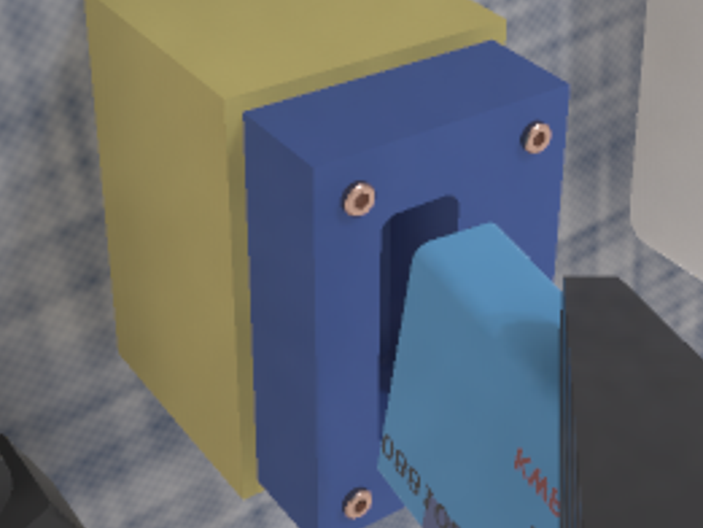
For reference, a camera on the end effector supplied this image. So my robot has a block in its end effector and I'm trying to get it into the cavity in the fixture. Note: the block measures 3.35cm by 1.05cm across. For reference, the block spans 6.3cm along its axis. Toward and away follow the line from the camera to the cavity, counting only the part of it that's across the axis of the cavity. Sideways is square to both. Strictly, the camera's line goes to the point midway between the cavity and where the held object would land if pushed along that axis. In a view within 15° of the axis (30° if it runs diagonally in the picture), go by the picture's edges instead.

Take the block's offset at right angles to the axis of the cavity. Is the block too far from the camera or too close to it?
Too close to the camera, by 14.8 mm.
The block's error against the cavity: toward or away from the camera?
Toward
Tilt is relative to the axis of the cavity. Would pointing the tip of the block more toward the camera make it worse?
Yes
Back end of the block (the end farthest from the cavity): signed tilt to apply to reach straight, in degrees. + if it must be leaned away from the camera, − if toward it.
-5°
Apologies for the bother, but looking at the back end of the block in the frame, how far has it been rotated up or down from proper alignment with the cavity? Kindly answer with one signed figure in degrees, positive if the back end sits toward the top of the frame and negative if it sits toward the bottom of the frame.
-7°
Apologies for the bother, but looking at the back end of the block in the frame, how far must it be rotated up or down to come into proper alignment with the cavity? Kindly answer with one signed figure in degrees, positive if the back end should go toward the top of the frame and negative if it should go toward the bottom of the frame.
+7°
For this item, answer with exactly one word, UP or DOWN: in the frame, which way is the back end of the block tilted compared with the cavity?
DOWN
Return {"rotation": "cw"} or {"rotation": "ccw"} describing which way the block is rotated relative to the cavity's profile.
{"rotation": "cw"}
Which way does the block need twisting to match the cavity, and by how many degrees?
Counterclockwise, 2°
